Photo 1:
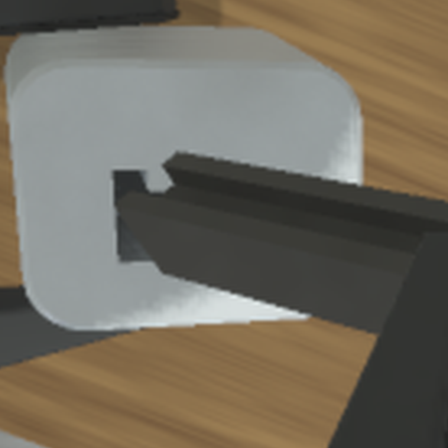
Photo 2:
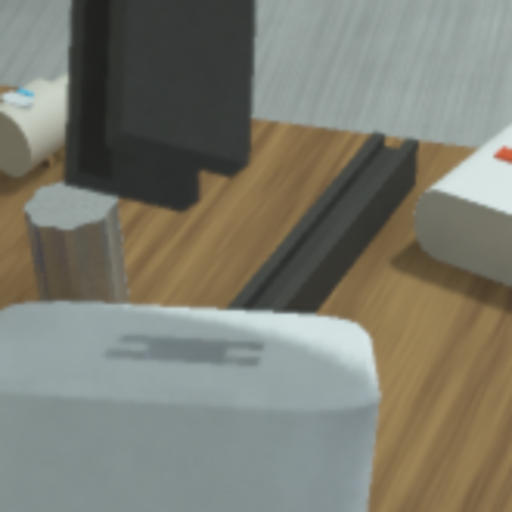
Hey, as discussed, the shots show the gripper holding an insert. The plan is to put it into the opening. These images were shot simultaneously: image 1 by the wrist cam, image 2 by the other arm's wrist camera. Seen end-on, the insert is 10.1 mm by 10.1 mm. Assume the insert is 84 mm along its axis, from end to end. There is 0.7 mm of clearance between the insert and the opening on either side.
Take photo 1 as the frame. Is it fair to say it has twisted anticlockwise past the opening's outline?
Yes
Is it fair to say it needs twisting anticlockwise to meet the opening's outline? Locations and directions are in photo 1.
No
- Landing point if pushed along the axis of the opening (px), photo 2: (147, 348)
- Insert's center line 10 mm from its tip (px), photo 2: (160, 37)
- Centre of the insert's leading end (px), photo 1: (169, 212)
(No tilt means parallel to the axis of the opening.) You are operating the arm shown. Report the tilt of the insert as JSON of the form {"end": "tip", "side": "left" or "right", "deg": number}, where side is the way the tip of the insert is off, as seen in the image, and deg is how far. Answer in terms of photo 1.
{"end": "tip", "side": "left", "deg": 25.2}
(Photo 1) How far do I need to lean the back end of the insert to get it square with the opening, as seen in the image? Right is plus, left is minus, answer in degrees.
-25.2°
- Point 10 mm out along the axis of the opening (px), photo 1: (173, 233)
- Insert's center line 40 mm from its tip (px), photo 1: (390, 264)
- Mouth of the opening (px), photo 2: (186, 349)
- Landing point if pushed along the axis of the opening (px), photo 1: (159, 191)
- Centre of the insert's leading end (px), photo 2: (154, 175)
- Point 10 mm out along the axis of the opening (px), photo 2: (193, 209)
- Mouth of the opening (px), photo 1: (164, 215)
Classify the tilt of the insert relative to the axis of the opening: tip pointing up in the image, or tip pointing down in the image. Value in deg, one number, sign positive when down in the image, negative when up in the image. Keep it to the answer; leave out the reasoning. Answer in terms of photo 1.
+1.3
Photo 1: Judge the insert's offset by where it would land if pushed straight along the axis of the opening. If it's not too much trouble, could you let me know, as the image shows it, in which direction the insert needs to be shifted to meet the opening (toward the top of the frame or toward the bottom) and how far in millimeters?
Toward the bottom of the frame, 3.0 mm
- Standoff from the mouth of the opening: 12.2 mm
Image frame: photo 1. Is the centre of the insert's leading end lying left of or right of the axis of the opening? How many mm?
Left, 0.3 mm
